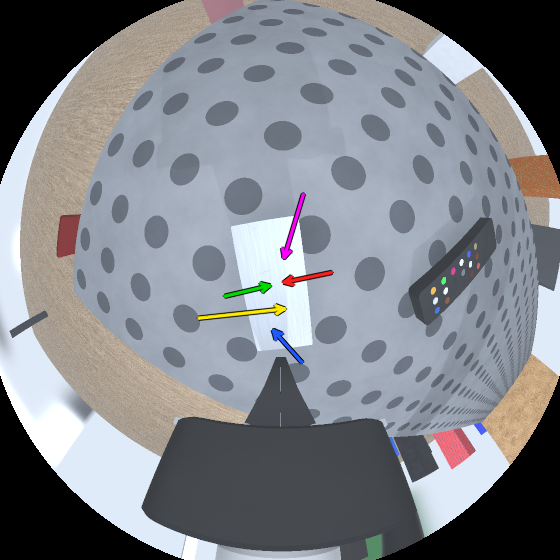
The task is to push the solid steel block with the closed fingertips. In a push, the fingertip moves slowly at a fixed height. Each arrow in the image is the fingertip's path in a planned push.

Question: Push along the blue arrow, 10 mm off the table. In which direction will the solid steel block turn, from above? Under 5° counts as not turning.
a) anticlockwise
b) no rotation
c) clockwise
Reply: c
